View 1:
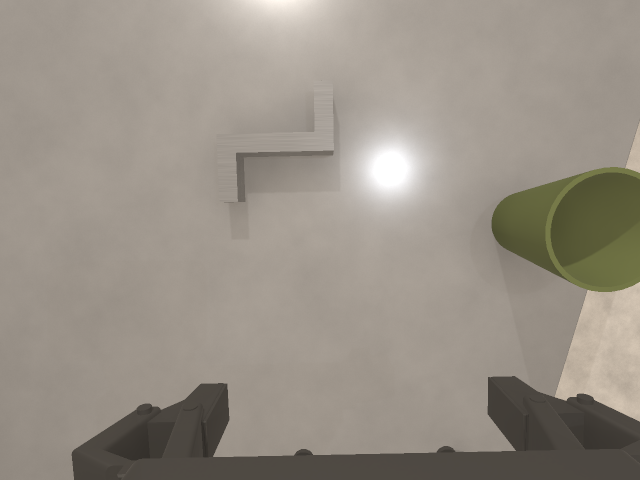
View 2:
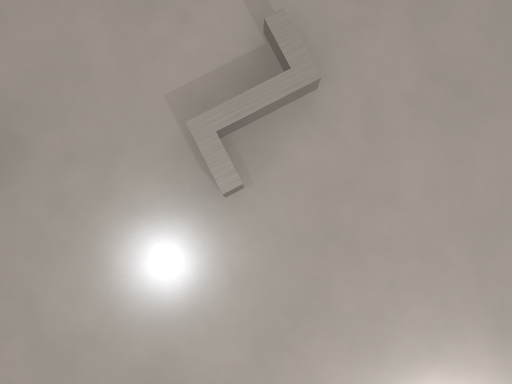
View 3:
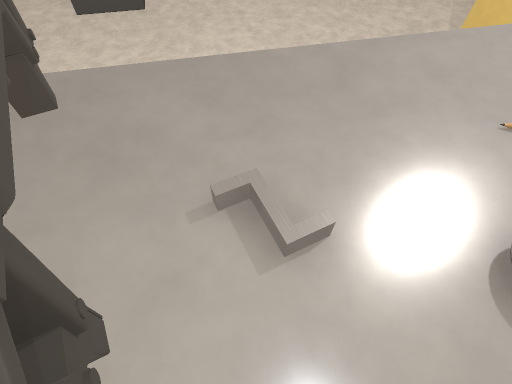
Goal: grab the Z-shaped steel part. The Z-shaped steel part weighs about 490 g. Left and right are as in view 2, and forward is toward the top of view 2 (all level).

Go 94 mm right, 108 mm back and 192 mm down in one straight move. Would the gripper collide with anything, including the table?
Yes.
